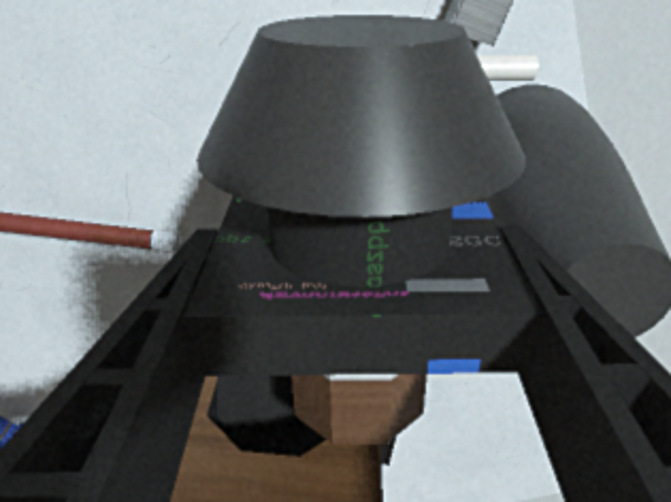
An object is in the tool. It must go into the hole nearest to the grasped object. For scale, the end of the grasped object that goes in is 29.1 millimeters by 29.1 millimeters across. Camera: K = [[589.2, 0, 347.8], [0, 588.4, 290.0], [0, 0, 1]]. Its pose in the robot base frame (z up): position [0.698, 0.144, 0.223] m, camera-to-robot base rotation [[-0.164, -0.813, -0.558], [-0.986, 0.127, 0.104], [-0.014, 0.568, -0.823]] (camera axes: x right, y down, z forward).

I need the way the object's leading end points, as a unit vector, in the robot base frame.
[-0.99, 0.16, 0.04]

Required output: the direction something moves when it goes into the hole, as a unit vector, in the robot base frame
[-0.96, 0.29, 0.00]

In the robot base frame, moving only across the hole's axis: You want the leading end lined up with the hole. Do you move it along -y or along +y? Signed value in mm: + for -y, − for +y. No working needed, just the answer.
-17.9

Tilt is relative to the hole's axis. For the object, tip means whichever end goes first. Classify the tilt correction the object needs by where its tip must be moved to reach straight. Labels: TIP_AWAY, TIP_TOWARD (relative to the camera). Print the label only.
TIP_AWAY

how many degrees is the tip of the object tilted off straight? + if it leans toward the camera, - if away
+2°

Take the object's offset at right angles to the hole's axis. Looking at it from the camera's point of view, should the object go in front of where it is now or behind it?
front

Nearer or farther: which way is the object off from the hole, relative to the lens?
Farther

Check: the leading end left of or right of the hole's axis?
Right

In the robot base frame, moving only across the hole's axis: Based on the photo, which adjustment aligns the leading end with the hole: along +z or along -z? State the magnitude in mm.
+z, 0.9 mm

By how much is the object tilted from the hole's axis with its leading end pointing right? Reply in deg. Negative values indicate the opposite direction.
8

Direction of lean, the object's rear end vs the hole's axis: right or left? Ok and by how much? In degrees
Left, 8°
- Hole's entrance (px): (278, 401)
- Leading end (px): (358, 400)
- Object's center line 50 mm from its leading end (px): (359, 204)
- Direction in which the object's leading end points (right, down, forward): [0.00, 0.85, 0.53]
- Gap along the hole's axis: 2.2 mm
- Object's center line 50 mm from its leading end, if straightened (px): (394, 211)
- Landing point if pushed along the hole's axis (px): (357, 406)
